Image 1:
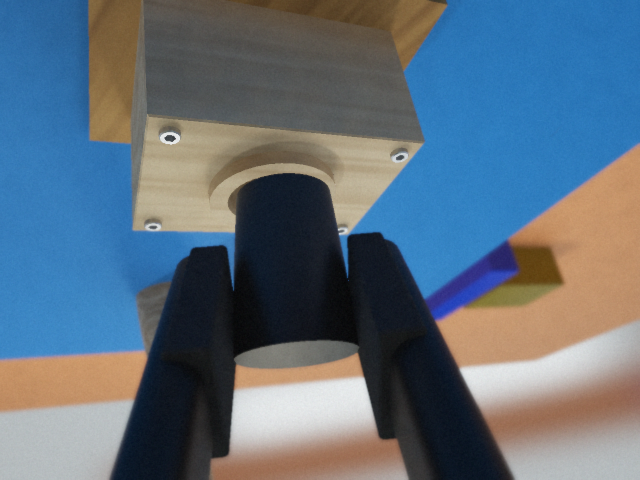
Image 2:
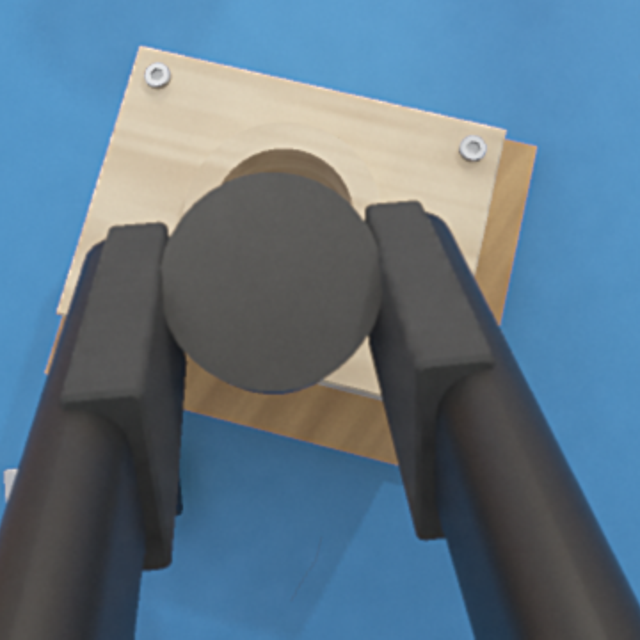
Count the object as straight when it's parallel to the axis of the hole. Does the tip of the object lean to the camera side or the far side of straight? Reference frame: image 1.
It leans to the camera side, by 2°.
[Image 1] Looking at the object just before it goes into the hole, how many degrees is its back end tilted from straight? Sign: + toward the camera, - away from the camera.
-2°
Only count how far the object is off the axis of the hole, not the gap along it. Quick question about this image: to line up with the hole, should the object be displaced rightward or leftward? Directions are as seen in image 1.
It should be displaced leftward.
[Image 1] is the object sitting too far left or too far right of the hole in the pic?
too far right
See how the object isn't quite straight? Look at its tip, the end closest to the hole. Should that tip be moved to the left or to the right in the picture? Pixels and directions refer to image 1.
Left
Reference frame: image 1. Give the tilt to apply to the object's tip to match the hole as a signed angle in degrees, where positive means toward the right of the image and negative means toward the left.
-4°
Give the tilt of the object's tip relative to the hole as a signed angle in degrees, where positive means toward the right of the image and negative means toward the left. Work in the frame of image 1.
+4°
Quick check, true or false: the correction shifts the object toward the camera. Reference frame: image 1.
False
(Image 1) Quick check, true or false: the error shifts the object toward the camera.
True
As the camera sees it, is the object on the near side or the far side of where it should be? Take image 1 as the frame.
the near side
